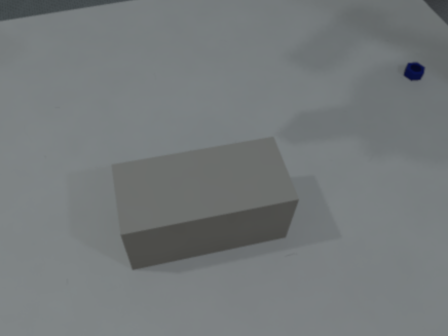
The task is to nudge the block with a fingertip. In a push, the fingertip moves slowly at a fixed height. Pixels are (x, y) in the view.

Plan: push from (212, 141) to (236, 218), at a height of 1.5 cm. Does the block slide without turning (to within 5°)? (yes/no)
no
